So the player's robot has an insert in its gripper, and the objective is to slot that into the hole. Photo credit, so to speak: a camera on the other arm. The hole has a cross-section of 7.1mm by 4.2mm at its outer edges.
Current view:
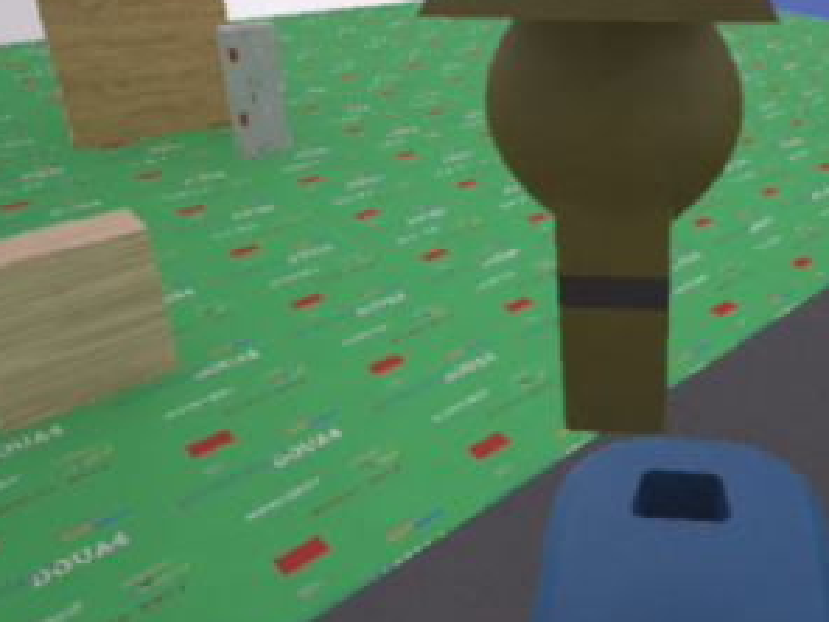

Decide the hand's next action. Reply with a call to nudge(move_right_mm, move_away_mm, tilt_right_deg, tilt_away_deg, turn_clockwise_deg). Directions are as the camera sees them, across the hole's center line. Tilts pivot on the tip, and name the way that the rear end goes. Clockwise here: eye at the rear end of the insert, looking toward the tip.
nudge(4.6, 2.5, 1, -5, 0)
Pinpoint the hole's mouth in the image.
(681, 494)
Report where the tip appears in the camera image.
(616, 414)
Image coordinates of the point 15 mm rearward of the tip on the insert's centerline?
(614, 201)
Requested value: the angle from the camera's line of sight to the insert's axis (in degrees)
49°
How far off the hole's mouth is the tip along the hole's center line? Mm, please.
10.4 mm
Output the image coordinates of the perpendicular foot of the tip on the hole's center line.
(689, 389)
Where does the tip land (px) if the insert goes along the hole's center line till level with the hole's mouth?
(615, 521)
